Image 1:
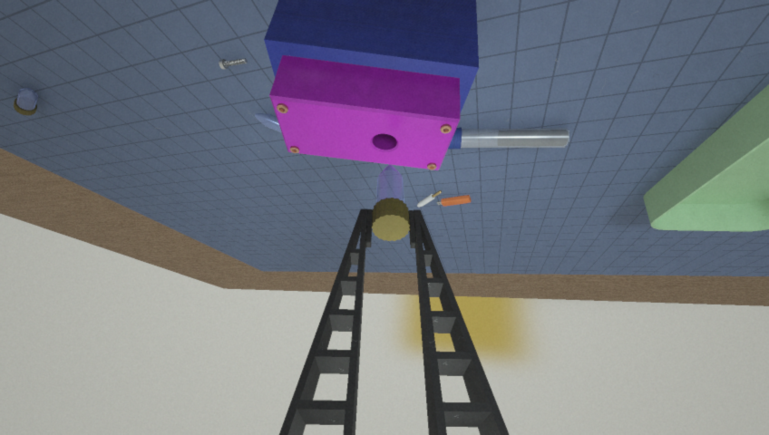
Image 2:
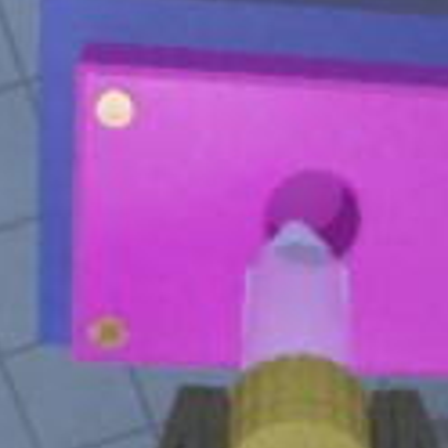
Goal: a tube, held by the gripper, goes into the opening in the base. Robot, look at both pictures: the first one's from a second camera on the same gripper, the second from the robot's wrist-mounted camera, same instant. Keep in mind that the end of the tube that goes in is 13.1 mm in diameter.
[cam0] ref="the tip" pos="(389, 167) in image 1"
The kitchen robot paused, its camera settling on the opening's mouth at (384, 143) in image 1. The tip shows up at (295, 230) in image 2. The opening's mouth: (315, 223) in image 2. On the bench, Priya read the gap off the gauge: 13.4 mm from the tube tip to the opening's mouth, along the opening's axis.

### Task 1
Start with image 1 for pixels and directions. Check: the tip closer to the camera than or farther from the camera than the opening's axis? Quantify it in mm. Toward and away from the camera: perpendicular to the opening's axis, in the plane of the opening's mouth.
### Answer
2.1 mm farther

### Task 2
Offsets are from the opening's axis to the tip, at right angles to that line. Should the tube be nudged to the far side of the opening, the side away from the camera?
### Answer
No

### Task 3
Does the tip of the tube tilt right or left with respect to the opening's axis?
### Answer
left

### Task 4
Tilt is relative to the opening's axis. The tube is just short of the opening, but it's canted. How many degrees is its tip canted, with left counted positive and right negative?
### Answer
+4°

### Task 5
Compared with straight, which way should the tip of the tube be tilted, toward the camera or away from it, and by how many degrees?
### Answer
Toward the camera, 21°

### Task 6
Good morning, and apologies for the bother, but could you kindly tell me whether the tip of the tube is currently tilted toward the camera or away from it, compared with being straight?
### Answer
Away

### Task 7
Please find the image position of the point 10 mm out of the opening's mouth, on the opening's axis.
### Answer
(382, 158)

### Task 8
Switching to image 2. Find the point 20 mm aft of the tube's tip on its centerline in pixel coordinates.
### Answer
(296, 325)

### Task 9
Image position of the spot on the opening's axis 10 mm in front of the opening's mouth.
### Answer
(323, 240)

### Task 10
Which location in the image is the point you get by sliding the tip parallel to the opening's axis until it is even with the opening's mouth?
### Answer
(286, 207)

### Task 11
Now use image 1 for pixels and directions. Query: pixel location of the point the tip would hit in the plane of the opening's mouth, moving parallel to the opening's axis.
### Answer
(392, 146)

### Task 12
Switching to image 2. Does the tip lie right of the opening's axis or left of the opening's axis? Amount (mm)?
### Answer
4.2 mm left

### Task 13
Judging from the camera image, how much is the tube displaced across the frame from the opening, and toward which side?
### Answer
4.2 mm toward the left

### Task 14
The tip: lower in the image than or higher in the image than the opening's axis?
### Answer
higher

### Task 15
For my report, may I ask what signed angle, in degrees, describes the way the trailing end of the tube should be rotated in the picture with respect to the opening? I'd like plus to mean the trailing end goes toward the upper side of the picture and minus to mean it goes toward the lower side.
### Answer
+21°
